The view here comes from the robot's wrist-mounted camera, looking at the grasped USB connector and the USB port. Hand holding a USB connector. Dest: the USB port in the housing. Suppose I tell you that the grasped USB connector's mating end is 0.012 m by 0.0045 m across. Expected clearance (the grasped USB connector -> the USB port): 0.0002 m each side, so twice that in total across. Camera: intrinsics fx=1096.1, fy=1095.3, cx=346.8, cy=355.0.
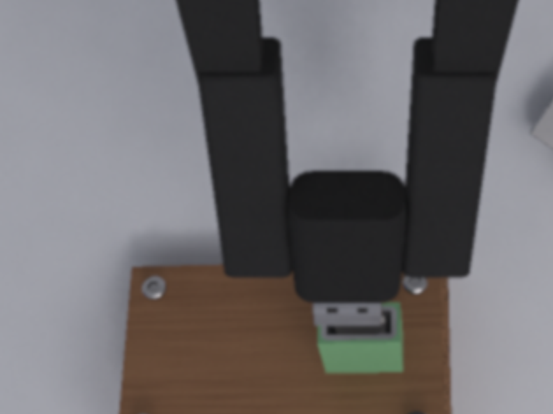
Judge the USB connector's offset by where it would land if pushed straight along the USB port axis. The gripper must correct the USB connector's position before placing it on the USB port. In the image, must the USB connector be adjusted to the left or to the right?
To the right
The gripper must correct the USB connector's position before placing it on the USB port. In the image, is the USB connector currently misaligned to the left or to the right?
To the left
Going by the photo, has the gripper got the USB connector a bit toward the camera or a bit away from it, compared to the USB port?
A bit toward the camera, 2.3 mm.
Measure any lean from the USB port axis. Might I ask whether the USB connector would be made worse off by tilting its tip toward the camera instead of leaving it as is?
Yes
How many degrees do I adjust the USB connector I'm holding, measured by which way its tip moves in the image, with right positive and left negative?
5.5°
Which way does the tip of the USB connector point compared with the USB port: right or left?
Left
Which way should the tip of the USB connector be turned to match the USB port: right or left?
Right
